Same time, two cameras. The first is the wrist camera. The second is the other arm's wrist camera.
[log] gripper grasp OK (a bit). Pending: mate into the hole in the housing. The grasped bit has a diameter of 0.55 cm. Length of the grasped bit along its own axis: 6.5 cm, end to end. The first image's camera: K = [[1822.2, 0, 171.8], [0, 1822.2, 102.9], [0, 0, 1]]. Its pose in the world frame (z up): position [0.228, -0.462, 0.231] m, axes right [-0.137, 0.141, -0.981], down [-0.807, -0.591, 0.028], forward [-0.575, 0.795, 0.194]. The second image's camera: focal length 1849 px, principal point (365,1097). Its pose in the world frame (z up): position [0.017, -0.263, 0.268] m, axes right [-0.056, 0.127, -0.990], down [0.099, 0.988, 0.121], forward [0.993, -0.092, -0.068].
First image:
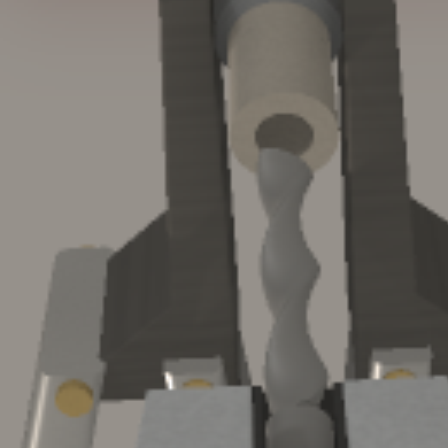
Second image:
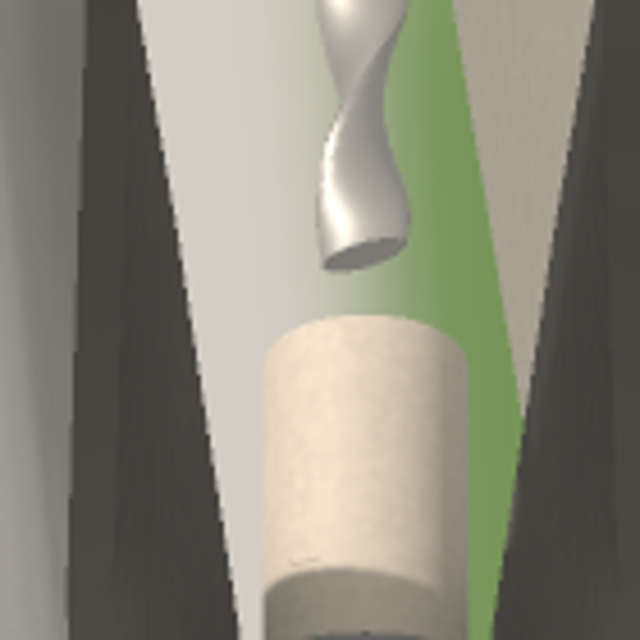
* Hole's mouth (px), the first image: (284,136)
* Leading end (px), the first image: (284,161)
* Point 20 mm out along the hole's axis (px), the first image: (291,263)
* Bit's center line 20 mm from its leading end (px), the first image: (292,297)
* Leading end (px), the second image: (363,255)
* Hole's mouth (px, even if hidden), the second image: (365,367)
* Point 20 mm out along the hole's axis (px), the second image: (365,30)
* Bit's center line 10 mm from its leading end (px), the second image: (363,92)
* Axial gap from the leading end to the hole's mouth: 8.5 mm
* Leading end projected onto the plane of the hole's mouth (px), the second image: (363,396)
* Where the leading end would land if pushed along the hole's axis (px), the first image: (281,111)
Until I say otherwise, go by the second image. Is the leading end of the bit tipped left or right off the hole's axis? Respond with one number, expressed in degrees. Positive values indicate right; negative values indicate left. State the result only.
0
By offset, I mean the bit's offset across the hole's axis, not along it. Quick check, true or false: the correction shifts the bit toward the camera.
True
